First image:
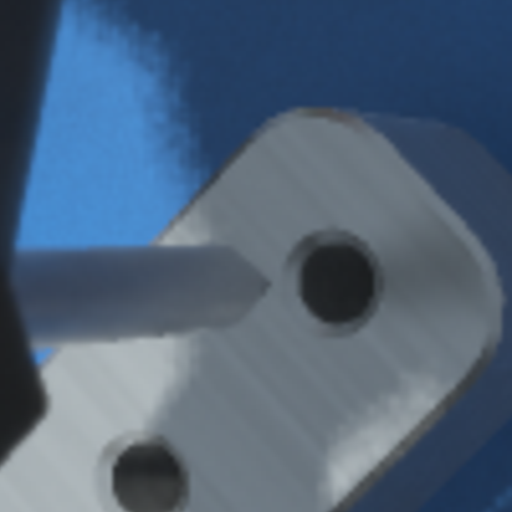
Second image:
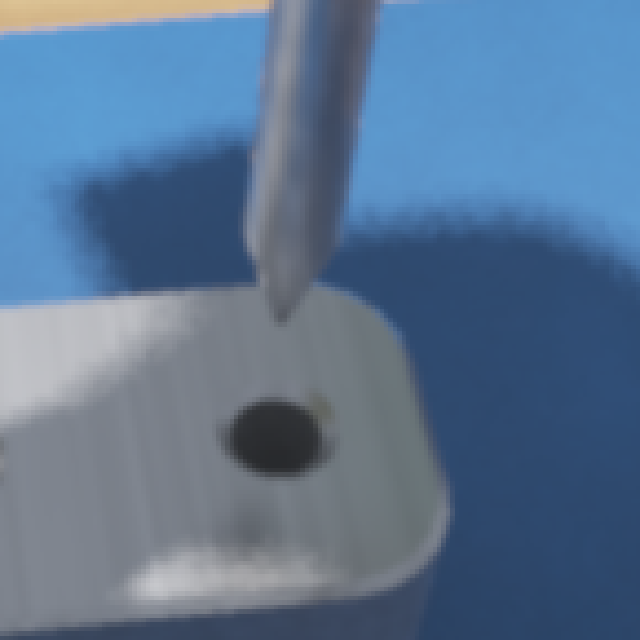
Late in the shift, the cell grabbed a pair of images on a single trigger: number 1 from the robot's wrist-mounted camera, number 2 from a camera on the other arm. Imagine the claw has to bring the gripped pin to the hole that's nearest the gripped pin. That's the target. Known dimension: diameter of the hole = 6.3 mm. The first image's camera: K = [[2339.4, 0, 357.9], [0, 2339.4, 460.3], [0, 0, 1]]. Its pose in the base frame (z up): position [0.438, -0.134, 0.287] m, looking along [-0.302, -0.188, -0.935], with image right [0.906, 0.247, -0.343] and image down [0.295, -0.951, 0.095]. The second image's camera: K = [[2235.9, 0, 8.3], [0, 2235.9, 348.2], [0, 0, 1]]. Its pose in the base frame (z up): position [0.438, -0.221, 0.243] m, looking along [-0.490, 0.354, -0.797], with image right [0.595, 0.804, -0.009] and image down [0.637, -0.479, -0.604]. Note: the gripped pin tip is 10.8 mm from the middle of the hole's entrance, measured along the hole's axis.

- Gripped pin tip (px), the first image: [264, 284]
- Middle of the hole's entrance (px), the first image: [331, 283]
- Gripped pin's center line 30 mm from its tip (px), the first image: [75, 296]
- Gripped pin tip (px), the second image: [280, 320]
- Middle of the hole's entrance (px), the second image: [277, 428]
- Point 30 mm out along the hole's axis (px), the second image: [323, 124]
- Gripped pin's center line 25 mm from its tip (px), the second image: [320, 40]
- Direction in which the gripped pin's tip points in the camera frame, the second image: [0.01, 0.60, 0.80]
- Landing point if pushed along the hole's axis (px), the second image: [266, 418]
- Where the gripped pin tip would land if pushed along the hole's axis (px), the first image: [318, 280]
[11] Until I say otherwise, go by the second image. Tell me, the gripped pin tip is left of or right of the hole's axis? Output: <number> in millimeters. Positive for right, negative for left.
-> -0.8
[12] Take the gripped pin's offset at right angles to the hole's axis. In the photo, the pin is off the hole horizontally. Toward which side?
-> The left side
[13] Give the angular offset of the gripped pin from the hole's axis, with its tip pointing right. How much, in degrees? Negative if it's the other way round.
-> 0
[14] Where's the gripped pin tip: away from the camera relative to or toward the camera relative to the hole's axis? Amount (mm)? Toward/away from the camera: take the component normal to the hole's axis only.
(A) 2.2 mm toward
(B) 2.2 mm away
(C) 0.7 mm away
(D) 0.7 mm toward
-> C
